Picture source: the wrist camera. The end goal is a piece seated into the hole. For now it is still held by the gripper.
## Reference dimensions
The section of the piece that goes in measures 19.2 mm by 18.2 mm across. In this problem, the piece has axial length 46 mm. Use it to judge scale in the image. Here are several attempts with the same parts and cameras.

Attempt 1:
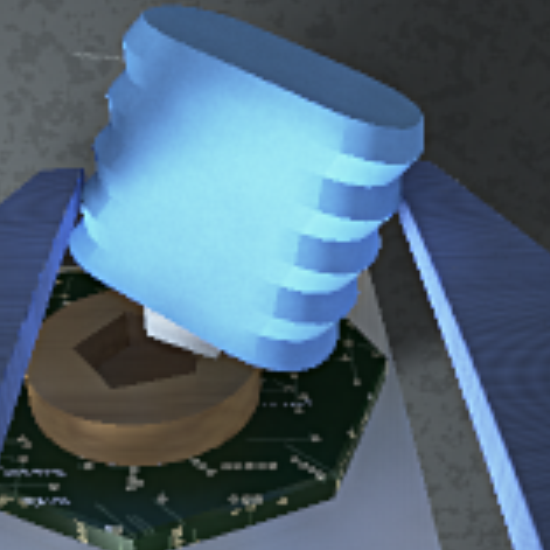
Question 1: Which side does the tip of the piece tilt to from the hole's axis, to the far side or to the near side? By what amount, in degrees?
2° to the far side
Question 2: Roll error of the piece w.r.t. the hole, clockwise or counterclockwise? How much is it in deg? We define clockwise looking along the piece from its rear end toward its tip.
26° clockwise
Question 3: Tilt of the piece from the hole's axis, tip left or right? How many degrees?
19° left
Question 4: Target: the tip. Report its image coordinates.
(189, 321)

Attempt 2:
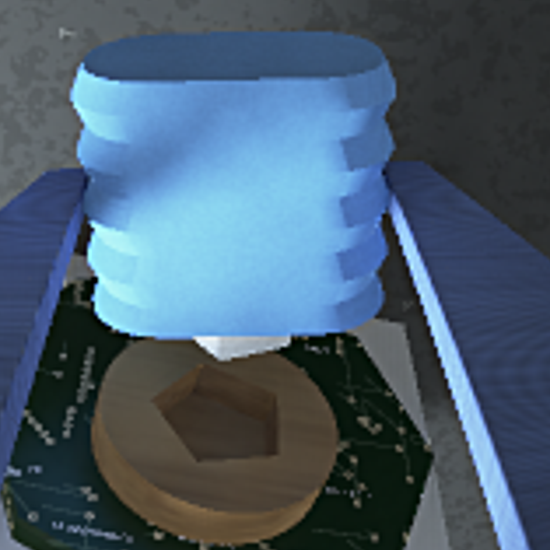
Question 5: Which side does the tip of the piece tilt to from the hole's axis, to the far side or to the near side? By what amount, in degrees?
3° to the near side
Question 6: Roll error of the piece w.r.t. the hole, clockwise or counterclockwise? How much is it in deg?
0°
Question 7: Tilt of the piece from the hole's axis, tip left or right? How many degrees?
17° right
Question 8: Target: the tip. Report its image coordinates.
(238, 327)

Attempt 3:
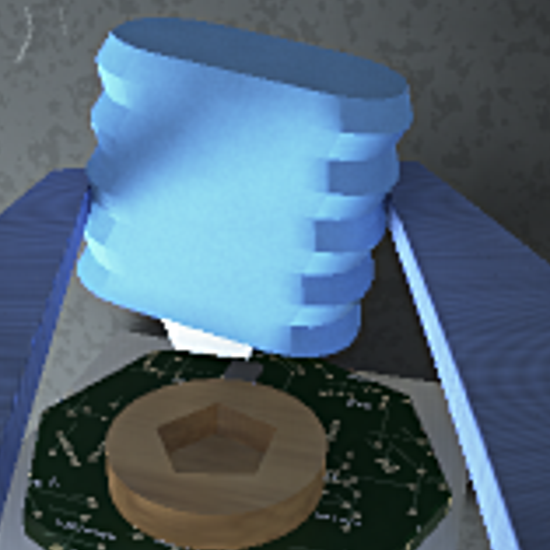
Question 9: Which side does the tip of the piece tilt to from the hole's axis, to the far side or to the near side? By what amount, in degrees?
3° to the far side
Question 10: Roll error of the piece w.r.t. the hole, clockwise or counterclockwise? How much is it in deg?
1° counterclockwise
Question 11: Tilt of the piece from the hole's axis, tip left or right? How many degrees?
9° left
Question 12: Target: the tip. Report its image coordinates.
(212, 326)

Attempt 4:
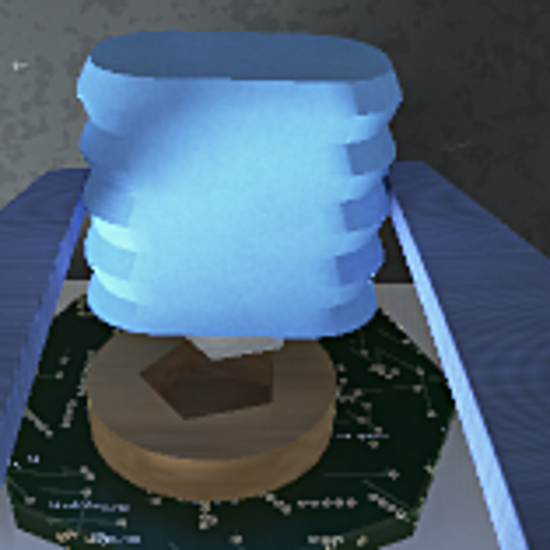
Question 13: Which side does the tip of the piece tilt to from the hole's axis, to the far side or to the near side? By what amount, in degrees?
0°
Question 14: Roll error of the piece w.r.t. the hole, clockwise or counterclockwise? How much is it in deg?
1° counterclockwise
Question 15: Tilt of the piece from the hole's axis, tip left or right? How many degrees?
2° left
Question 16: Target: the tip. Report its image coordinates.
(231, 327)

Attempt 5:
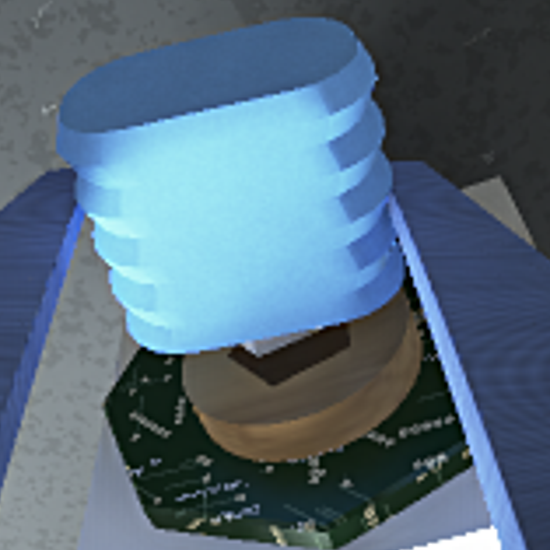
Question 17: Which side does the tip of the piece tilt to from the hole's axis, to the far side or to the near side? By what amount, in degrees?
7° to the far side
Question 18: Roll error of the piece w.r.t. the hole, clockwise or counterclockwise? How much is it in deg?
2° counterclockwise
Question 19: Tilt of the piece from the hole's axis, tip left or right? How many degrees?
7° left
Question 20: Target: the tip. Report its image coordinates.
(272, 316)

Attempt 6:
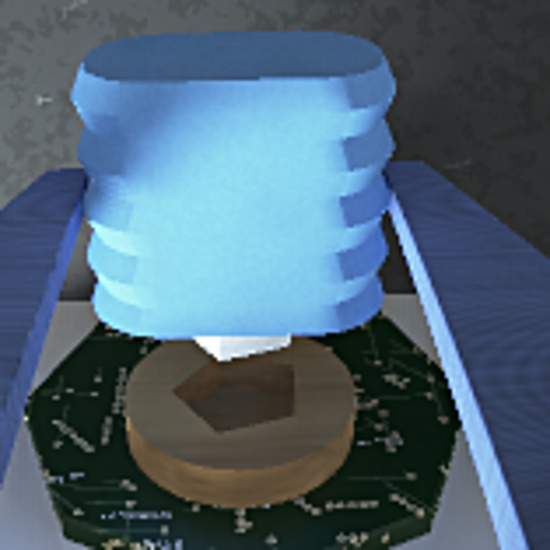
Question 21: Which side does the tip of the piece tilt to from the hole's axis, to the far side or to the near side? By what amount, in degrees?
0°
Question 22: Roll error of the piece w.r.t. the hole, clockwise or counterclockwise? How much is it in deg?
0°
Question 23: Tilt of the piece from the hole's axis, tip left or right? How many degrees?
0°
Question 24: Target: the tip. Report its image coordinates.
(238, 327)

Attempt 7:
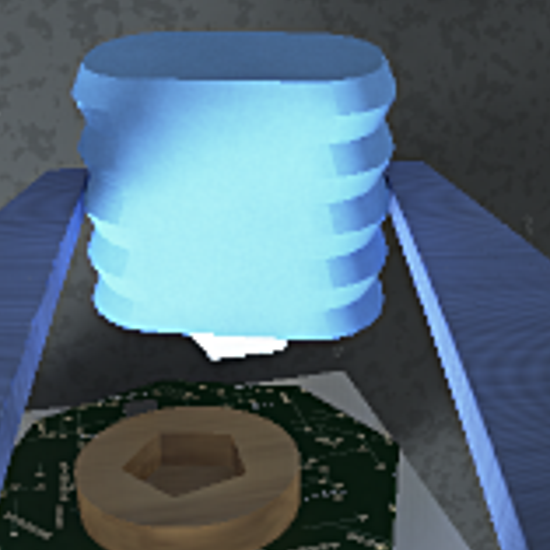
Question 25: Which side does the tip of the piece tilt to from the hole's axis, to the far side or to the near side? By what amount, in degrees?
10° to the far side
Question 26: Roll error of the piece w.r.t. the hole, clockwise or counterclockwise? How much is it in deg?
19° clockwise
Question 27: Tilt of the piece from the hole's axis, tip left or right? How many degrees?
1° left
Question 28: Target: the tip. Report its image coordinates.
(238, 327)
